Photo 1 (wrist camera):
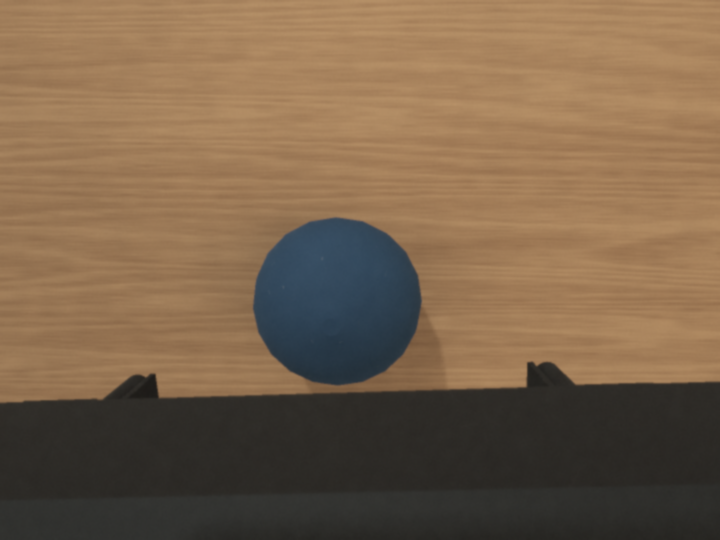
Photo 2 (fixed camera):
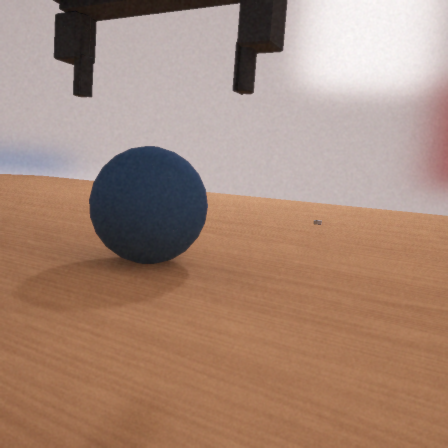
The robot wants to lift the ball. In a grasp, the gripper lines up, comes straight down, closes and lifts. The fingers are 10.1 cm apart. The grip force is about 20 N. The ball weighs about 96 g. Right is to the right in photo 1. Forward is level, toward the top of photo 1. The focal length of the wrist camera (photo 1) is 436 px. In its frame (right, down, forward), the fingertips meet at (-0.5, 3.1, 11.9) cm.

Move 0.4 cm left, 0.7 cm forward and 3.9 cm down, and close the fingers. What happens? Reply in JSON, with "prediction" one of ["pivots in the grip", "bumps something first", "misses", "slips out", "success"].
{"prediction": "slips out"}

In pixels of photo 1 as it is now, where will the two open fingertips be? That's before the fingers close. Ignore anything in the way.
(197, 321) and (478, 311)

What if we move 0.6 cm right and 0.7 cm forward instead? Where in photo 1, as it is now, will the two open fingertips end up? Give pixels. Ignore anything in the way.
(178, 365) and (551, 353)

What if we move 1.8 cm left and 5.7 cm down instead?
(181, 323) and (431, 315)
